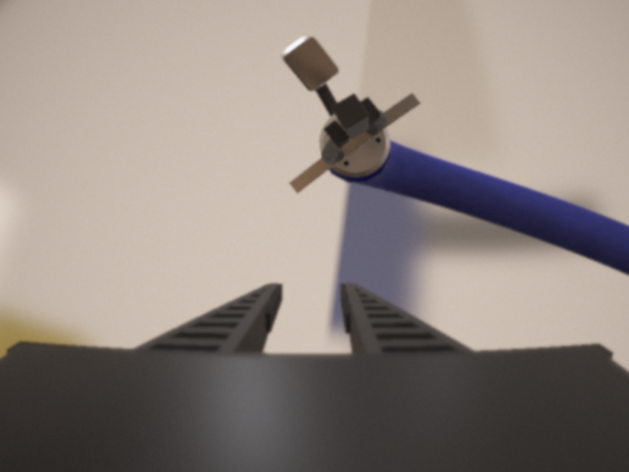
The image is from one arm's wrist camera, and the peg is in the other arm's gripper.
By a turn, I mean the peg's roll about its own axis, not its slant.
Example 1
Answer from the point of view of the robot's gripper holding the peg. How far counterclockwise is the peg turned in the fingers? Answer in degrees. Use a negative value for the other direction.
6
